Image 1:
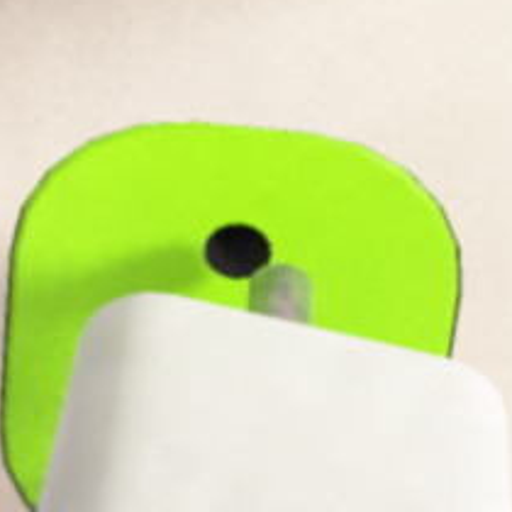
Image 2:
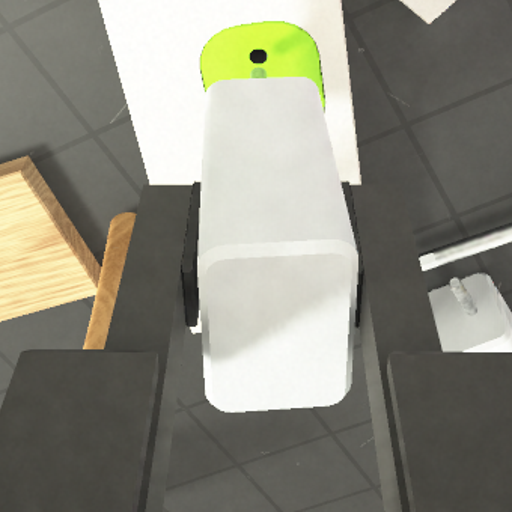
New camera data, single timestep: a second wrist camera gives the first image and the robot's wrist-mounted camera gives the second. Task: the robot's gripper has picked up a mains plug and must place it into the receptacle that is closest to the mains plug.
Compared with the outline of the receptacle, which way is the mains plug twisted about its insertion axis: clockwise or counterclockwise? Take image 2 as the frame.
It's twisted clockwise.

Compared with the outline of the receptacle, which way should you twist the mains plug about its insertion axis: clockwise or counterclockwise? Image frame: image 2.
Twist it counterclockwise.

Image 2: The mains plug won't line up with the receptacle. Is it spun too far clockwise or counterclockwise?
It's spun 7.7° too far clockwise.

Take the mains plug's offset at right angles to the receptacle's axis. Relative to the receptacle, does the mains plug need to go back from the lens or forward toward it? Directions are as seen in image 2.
Forward toward the lens, 2 mm.

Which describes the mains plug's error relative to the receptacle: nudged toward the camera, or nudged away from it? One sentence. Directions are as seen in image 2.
It's nudged away from the camera.

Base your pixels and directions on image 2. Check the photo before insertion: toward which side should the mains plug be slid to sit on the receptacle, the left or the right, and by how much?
The right, 1 mm

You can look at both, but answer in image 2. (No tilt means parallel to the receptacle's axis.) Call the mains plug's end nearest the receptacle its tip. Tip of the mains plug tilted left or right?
Left
